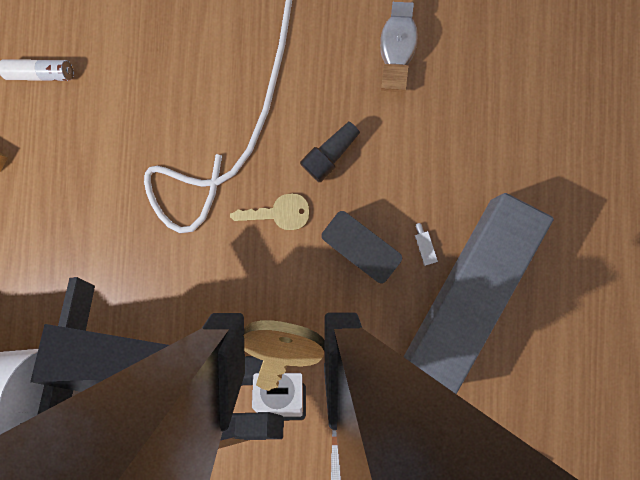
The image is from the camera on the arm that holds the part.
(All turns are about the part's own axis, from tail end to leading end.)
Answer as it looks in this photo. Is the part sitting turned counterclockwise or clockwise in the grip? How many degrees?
9° clockwise
